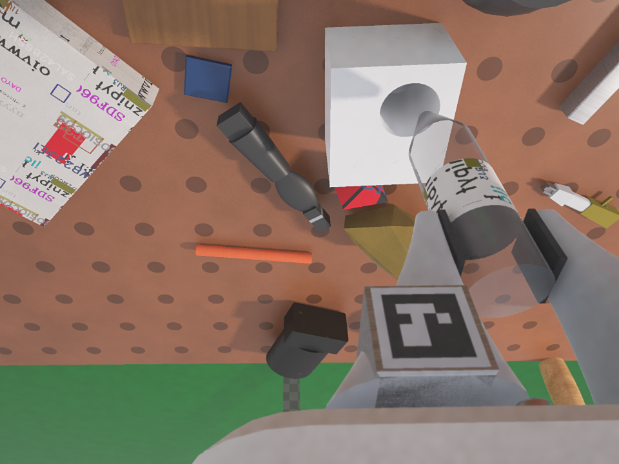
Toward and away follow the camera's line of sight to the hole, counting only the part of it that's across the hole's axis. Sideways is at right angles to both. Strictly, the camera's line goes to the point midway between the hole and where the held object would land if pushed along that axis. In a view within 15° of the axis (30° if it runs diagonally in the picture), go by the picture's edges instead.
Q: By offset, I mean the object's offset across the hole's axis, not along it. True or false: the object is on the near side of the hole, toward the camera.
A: True

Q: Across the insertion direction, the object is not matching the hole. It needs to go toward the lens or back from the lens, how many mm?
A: Back from the lens, 2.6 mm.

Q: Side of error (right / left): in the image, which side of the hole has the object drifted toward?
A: Right

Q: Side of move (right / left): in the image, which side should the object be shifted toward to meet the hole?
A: Left

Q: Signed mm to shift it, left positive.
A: 4.5 mm

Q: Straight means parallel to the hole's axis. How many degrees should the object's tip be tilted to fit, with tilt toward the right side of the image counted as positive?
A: 2°
